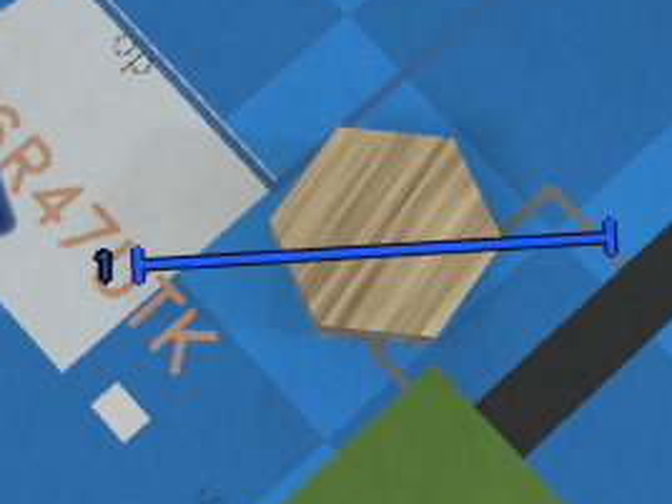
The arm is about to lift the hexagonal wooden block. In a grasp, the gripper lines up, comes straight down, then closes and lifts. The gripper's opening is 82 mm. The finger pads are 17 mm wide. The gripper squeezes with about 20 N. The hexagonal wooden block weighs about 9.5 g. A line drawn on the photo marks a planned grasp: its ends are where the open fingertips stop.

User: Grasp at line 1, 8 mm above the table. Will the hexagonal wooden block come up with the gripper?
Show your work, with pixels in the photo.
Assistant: Open fingertips: [138, 265] and [610, 237]
Way in: clear.
The fingers overlap it by 8 mm from their tips.
Width at the pads: 38 mm
Once gripped, the pads press on it head-on.
Weight: about 9.5 g
Center of mass: [383, 239], 2 mm horizontally from the middle of where it's gripped
The pads can hold that.
Answer: Yes.
